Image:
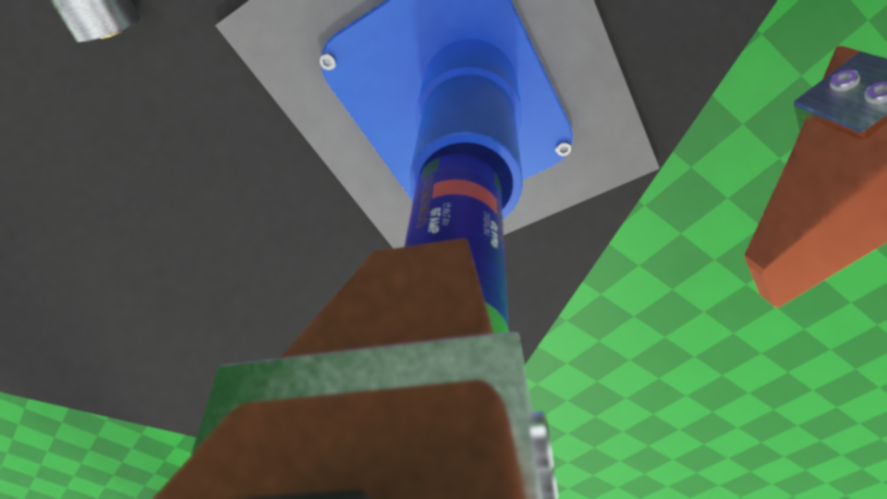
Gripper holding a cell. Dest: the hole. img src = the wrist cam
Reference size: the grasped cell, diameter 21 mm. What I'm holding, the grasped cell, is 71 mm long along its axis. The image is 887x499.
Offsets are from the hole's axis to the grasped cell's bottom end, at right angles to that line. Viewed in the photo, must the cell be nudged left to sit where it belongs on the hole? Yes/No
No

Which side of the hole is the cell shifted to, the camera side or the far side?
The far side, 0.8 mm.
